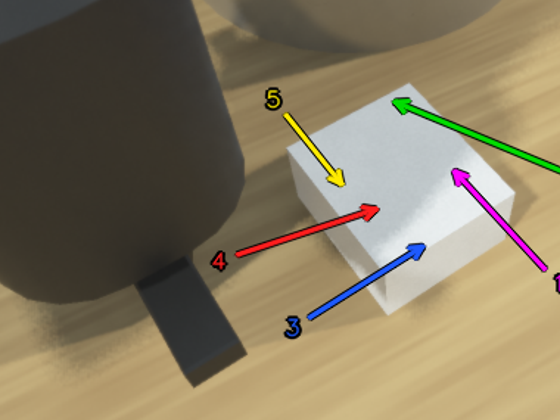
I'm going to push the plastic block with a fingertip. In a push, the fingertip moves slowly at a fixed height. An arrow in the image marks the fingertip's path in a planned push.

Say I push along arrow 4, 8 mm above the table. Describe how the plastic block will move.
It slides along with almost no turn.
